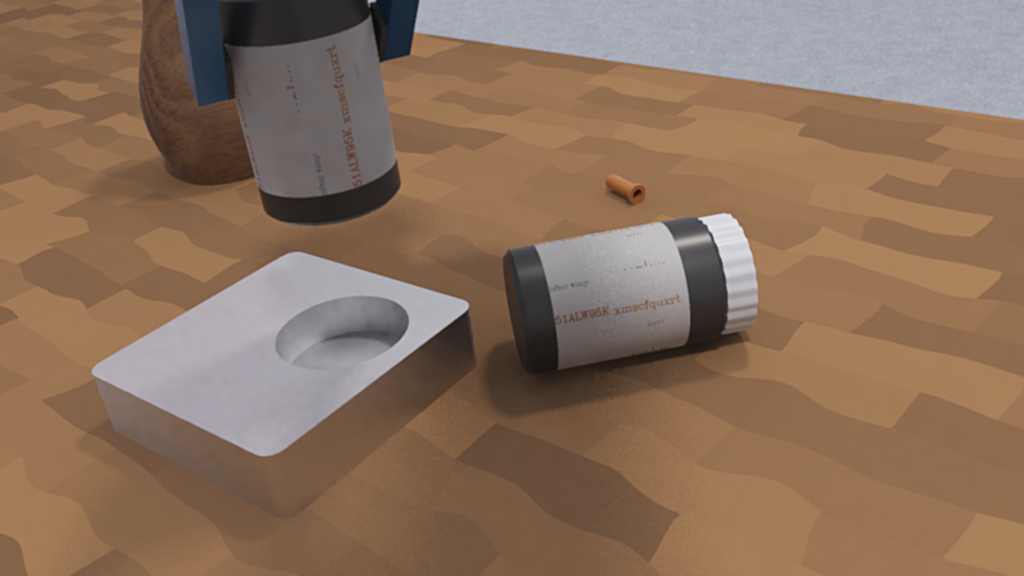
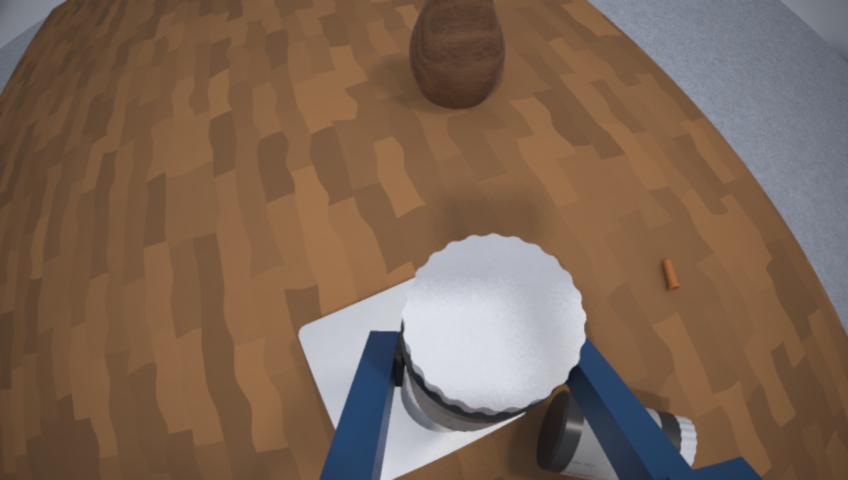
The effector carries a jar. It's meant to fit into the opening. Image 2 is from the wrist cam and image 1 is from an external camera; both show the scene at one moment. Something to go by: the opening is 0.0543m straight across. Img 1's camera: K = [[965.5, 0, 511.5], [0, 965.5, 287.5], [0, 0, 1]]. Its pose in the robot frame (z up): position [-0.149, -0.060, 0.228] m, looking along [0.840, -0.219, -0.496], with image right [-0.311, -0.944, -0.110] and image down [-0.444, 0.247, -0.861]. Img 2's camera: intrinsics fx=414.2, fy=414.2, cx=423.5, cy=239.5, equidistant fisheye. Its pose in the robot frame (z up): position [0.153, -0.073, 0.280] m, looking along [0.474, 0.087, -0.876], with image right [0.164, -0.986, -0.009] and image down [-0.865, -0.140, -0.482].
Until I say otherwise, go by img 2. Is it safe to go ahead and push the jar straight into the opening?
Not yet. Shift the jar 7 mm to the left and 3 mm toward the top of the picture. Then slide it straight in.

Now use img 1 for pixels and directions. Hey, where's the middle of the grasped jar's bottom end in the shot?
[333, 197]

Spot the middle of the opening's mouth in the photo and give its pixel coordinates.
[342, 330]

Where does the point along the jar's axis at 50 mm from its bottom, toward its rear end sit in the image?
[304, 66]

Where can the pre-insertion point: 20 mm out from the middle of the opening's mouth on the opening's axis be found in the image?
[332, 287]

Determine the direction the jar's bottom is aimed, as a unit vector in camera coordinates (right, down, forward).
[0.11, 0.86, 0.50]

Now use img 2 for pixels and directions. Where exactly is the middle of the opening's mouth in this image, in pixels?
[445, 388]

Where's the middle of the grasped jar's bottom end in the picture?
[466, 377]

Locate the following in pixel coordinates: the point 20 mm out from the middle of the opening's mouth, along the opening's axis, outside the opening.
[446, 383]

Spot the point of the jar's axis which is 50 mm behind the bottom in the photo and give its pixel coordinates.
[478, 354]

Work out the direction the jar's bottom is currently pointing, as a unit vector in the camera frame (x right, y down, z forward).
[0.01, 0.48, 0.88]

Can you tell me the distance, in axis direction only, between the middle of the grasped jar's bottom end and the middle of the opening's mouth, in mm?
58 mm

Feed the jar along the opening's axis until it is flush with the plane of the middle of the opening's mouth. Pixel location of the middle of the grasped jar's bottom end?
[457, 393]

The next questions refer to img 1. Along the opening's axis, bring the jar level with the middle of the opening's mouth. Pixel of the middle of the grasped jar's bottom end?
[362, 327]
